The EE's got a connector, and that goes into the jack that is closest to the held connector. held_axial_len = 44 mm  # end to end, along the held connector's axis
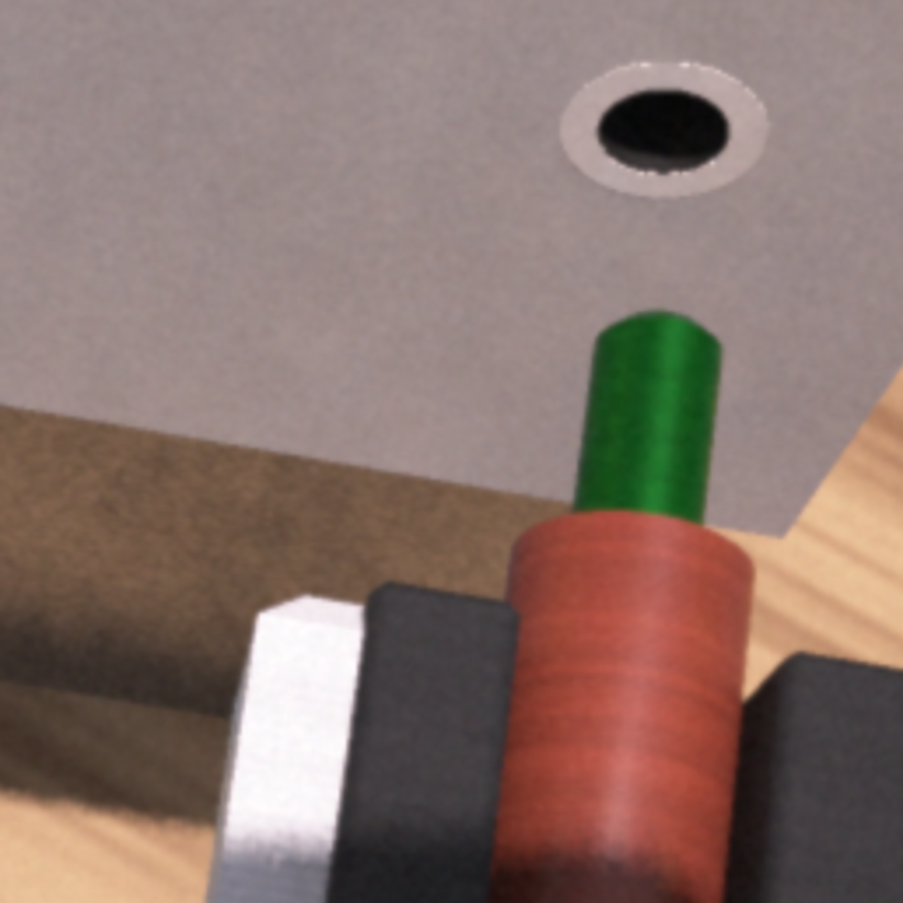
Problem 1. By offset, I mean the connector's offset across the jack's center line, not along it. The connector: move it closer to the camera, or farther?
Farther
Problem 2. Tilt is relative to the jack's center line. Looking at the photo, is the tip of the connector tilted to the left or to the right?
To the right.
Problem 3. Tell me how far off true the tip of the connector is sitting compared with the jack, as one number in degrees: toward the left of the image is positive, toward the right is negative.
-2°
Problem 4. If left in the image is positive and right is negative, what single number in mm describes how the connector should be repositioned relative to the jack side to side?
+0.6 mm
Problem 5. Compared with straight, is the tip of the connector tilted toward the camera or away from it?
The tip is tilted 4° toward the camera.
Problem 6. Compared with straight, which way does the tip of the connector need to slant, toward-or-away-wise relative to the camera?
Away from the camera
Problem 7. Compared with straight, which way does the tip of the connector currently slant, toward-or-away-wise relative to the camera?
Toward the camera
